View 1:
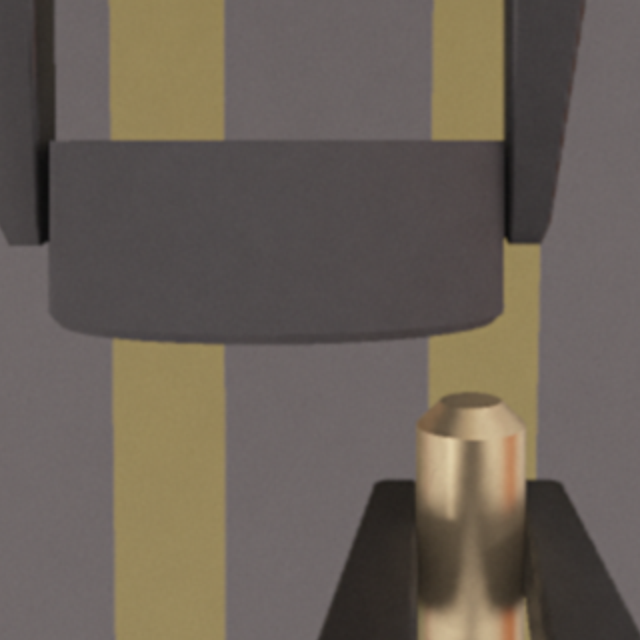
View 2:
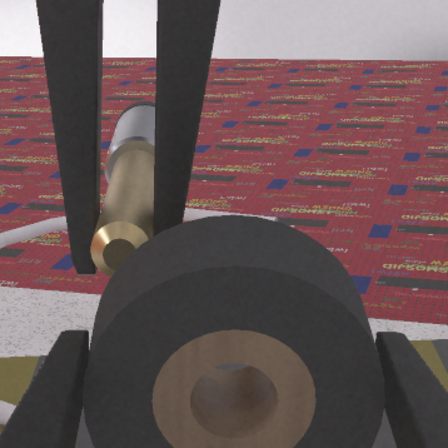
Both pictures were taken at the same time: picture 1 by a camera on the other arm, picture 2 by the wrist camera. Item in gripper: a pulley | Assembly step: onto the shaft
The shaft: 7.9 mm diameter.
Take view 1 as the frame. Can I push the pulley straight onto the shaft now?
No. Swing the pulley's back end 7 deg to the near side, pivoting on its leading end. Shift the pulley 14.3 mm right and 9.5 mm to the near side. Then slide it straight on.
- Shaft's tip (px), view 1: (470, 400)
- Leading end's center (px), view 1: (279, 319)
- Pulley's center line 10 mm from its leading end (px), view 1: (279, 189)
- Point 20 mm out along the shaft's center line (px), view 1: (472, 124)
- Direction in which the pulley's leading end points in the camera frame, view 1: [0.00, 1.00, -0.01]
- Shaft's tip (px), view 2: (119, 254)
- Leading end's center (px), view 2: (230, 336)
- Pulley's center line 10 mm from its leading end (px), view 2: (232, 381)
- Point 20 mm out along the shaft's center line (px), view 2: (106, 319)
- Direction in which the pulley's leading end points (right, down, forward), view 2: [-0.01, -0.31, 0.95]
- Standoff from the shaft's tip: 3.9 mm
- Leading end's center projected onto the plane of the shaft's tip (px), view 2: (229, 323)
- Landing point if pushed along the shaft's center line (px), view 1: (280, 367)
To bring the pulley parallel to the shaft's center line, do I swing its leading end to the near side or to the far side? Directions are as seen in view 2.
Far side
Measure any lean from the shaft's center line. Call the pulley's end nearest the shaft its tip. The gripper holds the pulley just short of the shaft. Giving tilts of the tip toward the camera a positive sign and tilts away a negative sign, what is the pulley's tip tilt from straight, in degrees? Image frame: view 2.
+7°
